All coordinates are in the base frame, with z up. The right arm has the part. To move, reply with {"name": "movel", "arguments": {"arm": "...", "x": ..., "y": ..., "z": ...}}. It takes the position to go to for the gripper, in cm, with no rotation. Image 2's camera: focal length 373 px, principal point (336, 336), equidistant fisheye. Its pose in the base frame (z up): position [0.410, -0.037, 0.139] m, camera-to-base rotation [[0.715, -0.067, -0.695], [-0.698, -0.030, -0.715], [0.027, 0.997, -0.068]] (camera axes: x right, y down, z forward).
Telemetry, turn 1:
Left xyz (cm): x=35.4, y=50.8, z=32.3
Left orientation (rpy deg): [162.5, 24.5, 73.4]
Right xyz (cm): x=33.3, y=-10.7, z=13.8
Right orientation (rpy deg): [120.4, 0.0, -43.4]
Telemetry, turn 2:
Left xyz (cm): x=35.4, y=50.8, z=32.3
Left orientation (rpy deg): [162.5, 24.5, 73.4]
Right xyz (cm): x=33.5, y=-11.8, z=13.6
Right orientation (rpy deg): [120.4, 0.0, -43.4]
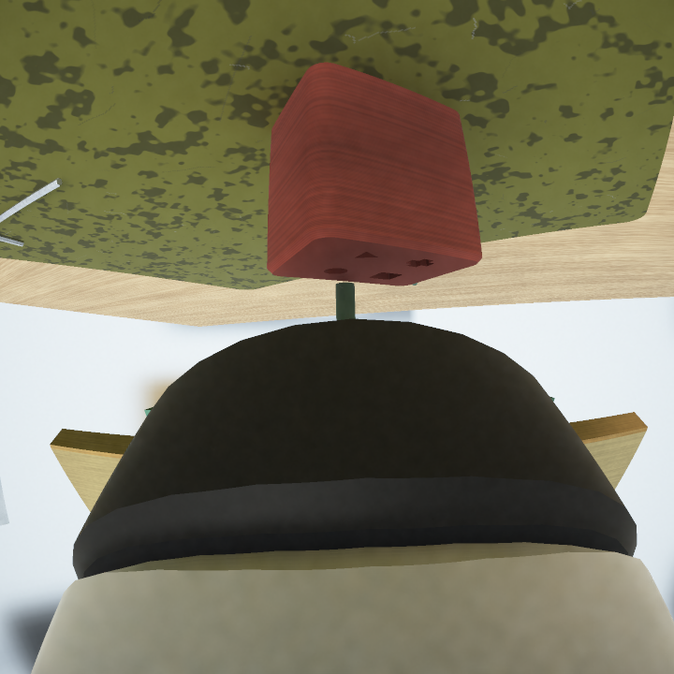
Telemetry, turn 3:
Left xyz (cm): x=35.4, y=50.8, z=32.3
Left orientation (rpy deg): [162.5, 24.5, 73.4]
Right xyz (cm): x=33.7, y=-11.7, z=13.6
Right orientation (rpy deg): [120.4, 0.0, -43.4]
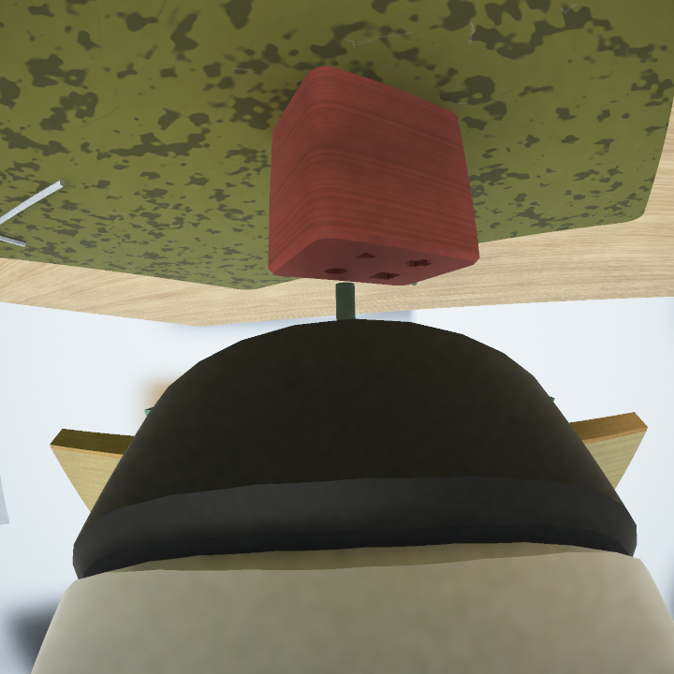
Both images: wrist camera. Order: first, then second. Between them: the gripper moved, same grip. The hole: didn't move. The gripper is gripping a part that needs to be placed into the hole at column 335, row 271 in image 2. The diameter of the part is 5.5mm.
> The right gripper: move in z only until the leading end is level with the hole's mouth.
{"name": "movel", "arguments": {"arm": "right", "x": 33.7, "y": -11.7, "z": 13.4}}

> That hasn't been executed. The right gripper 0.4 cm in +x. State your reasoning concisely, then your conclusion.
Now at x=33.7, y=-11.7, z=13.6
Move by x=0.4, y=0.0, z=0.0
x: 33.7 + 0.4 = 34.1
y: -11.7 + 0.0 = -11.7
z: 13.6 + 0.0 = 13.6
So: {"name": "movel", "arguments": {"arm": "right", "x": 34.1, "y": -11.7, "z": 13.6}}

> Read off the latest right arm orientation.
[120.4, 0.0, -43.4]
